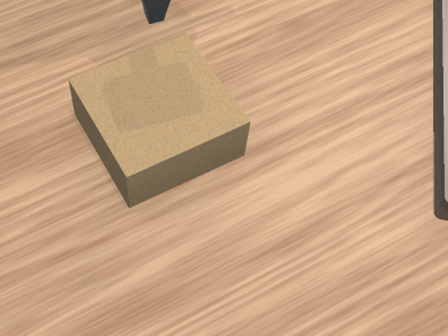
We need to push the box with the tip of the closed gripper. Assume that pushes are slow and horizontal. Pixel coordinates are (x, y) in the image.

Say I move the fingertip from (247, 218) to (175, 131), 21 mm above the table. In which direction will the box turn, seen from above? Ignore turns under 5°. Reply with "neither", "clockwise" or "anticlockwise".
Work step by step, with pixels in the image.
In the image, it goes mostly up.
The center of mass is at (157, 117). Projected to the push's height, it's at (157, 111).
The push's line passes through the center of mass.
Pushing up, through the center of mass, slides it with almost no turn.
Answer: neither
